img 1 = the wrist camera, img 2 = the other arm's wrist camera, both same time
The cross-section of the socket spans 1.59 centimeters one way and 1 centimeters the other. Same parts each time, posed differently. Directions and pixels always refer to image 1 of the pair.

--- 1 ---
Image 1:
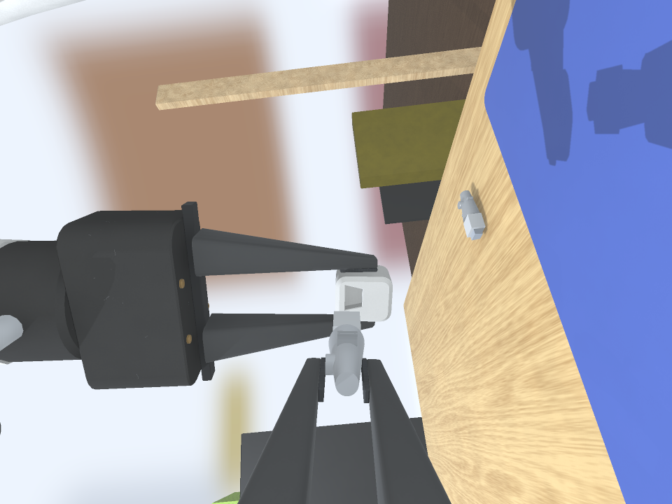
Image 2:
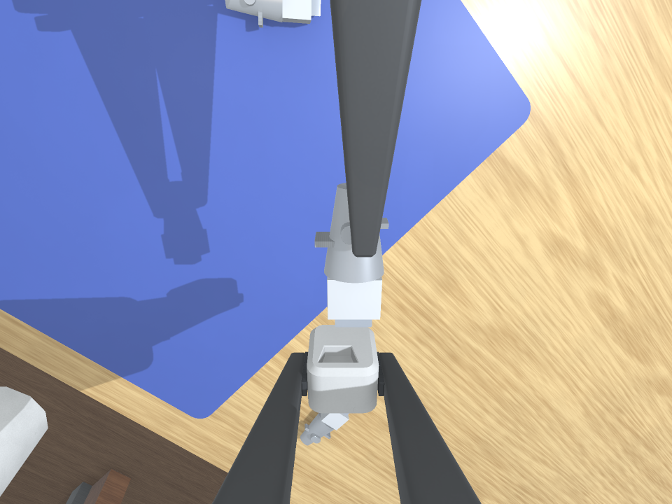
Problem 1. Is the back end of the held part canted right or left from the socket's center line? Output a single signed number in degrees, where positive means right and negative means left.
0
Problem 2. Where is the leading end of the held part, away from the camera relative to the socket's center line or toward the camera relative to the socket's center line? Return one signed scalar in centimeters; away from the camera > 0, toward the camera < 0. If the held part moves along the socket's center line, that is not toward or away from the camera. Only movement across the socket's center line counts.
0.55
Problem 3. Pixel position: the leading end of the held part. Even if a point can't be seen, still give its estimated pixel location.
[346, 322]
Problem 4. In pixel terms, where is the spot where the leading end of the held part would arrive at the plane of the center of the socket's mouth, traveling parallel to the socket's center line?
[345, 306]

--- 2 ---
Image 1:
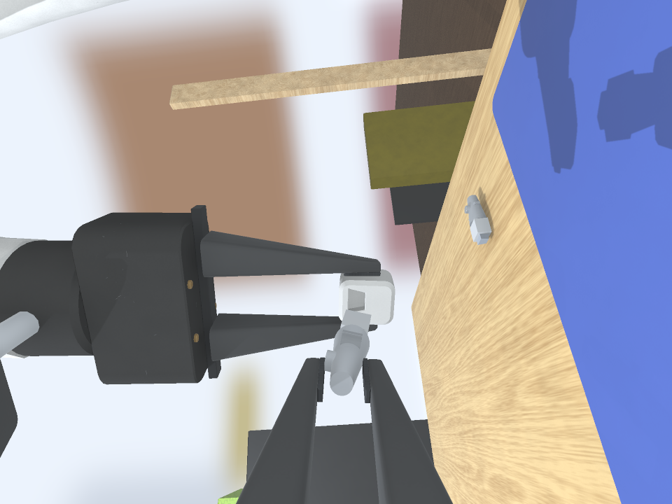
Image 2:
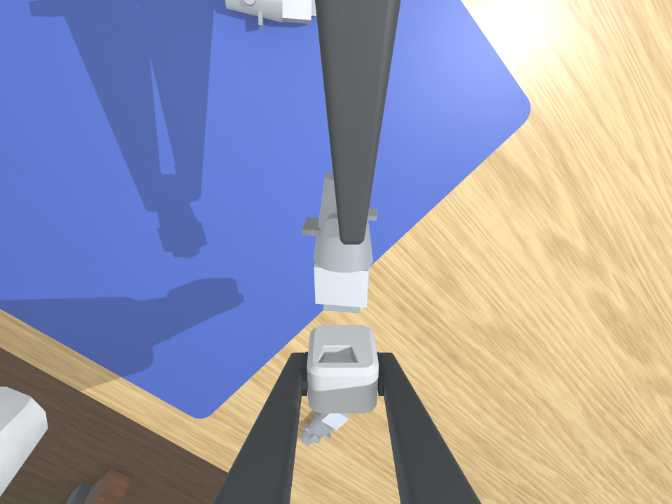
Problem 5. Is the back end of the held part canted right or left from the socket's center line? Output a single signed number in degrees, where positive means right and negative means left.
-7
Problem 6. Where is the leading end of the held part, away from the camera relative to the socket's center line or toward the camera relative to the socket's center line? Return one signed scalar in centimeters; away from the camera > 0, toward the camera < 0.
0.18
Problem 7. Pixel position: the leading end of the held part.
[356, 323]
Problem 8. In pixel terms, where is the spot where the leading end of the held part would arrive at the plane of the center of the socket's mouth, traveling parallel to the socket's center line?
[356, 303]

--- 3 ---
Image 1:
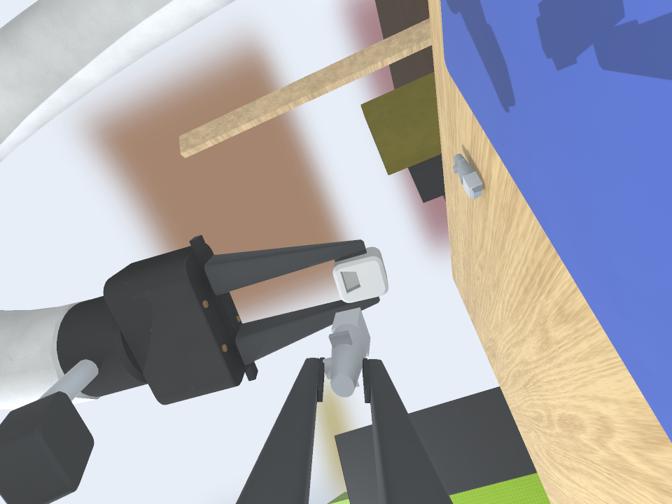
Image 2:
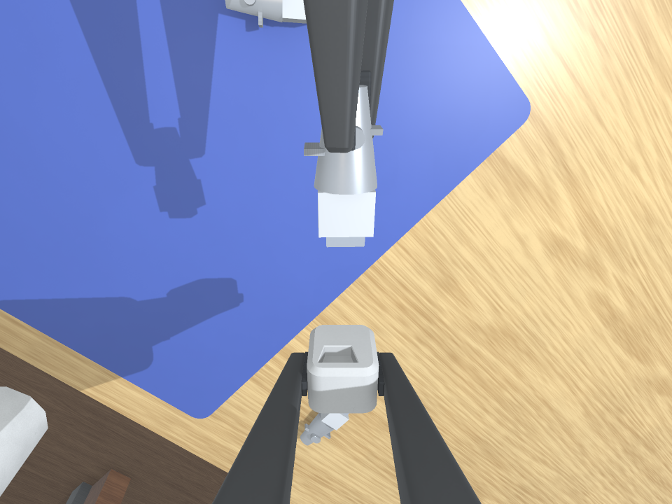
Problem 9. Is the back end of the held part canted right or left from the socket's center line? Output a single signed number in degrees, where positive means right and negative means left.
-4
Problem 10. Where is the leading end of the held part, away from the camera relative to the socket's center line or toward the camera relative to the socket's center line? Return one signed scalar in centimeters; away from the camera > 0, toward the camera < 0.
0.16
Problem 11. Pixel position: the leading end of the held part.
[354, 320]
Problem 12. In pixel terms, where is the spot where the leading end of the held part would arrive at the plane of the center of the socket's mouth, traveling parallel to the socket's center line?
[355, 283]
